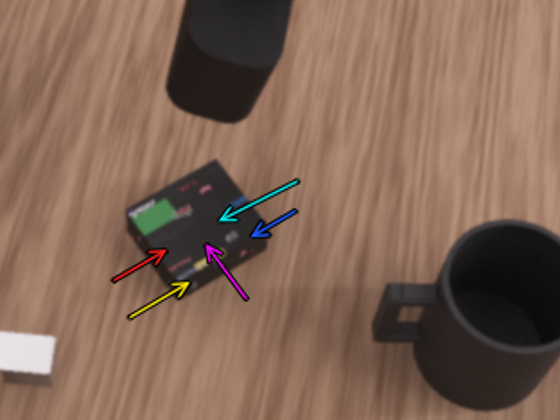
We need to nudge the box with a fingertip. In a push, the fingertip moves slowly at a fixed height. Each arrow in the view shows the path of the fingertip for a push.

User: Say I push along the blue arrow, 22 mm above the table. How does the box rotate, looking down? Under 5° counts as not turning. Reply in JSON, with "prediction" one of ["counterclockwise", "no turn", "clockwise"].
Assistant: {"prediction": "clockwise"}
